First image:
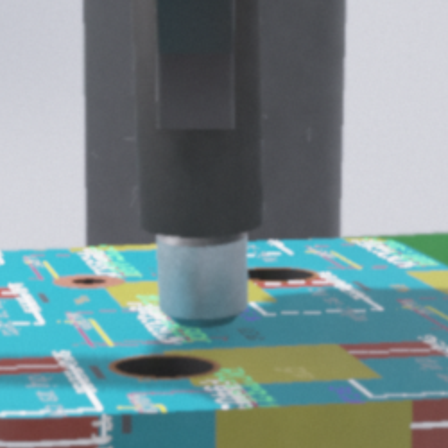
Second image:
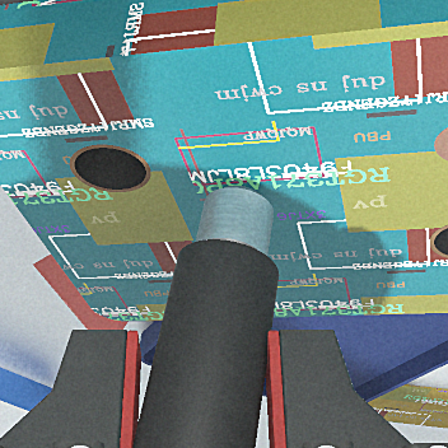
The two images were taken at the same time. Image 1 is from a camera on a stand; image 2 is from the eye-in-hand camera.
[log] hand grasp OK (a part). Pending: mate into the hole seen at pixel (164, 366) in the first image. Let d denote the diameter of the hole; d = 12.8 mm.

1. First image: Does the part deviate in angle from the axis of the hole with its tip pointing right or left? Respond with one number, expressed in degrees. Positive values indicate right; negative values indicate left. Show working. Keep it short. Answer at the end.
Tip at (203, 318)
20 mm back along its center line: (200, 179)
If it were straight, that would be at (204, 176)
The difference has a component of 4.7 px left
At about 7.28 px/mm, that's 4.7 / 7.28 = 0.6 mm
Its back end leans asin(0.6 / 20) = 2° that way, so its tip points right
Answer: 2
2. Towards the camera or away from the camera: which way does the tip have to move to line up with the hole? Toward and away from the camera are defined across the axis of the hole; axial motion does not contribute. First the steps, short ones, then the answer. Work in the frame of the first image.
The first image: tip at (203, 318), hole at (164, 366)
The second image: tip at (240, 200), hole at (110, 169)
Let g be the gap along the axis, d the offset away from the first image's camera, and s the offset to the right in the first image
s ≈ 5.2 mm
In the first image it looks 6.8 mm out along the axis: 0.97 g + 0.23 d = 6.8
In the second image it looks 23.8 mm across the axis (right is positive): 0.98 d + 0.21 s = 23.8
Solving: g = 1.5 mm, d = 23.2 mm
Answer: towards
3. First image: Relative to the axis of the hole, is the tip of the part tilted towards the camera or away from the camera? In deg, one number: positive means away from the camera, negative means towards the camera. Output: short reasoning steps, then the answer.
If it were straight, the part would be seen about 78° from end-on
It's seen about 72° from end-on
Its back end leans 78 - 72 = 6° towards the camera, so its tip points away from the camera
Answer: 6
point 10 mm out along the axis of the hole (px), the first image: (164, 290)
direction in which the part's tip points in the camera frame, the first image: [0.05, 0.95, 0.32]
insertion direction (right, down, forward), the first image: [0.01, 0.97, 0.22]
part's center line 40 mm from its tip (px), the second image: (198, 422)
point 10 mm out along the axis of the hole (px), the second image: (101, 217)
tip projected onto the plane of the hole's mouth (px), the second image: (240, 192)
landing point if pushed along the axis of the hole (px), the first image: (203, 329)
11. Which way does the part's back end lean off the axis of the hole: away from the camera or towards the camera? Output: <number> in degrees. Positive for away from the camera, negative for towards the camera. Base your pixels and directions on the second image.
-1
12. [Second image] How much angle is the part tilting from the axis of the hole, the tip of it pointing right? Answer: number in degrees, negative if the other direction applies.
6
